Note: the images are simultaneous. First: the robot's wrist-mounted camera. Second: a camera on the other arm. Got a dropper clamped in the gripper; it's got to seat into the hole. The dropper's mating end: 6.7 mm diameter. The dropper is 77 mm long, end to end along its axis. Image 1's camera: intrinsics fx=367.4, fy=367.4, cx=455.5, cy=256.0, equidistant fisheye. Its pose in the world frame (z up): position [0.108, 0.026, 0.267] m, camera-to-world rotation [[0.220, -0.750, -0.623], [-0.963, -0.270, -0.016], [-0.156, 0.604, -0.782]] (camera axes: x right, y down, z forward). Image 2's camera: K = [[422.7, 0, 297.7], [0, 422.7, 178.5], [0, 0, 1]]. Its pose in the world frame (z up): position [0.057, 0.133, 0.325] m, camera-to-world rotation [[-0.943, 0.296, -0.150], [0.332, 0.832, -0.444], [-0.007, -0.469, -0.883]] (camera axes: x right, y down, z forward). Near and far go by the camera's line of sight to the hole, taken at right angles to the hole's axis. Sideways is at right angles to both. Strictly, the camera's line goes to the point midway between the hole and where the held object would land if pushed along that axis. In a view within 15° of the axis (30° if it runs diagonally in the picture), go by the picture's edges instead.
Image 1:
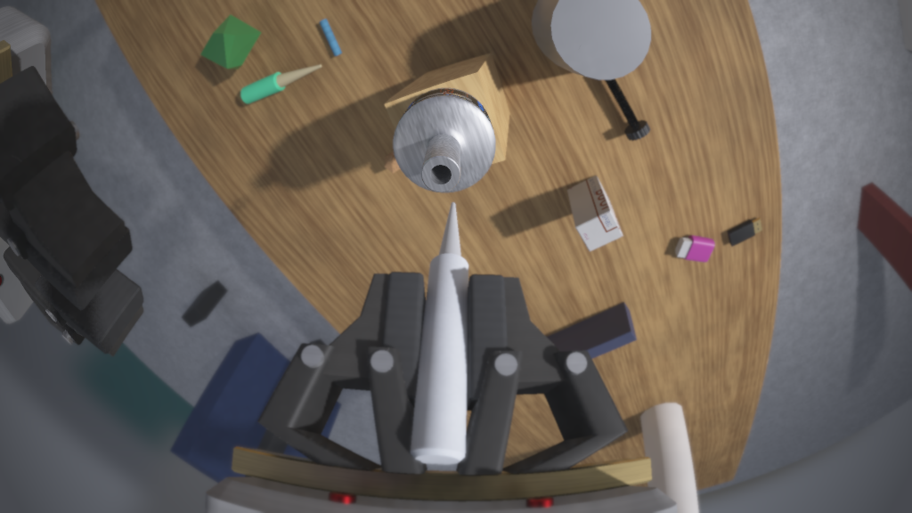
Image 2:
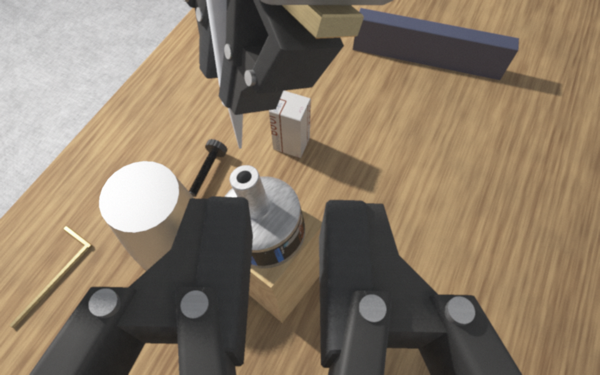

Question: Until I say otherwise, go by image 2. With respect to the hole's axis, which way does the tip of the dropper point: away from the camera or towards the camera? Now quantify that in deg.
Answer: 0 degrees
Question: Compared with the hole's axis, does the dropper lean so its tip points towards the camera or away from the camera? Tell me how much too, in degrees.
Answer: 0 degrees
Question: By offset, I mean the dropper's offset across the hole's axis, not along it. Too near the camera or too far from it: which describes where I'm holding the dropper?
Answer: Too far from it.
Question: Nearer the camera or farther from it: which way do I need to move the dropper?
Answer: Nearer the camera.
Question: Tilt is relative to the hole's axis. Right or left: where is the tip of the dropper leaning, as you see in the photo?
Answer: left
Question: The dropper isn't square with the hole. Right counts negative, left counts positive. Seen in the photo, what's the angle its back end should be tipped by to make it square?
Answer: 10°
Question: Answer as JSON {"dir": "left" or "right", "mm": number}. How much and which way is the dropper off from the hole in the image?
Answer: {"dir": "right", "mm": 3.4}
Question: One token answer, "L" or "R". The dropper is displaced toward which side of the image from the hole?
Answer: R
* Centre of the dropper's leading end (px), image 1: (453, 204)
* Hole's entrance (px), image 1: (440, 174)
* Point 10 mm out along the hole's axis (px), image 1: (439, 186)
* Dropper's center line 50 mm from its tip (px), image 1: (444, 339)
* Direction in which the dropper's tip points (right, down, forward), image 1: [0.03, -0.70, 0.71]
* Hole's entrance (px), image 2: (244, 177)
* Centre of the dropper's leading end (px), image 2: (240, 147)
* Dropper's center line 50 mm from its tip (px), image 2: (229, 51)
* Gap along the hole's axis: 14.0 mm
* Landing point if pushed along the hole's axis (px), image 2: (247, 165)
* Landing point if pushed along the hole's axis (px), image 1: (453, 186)
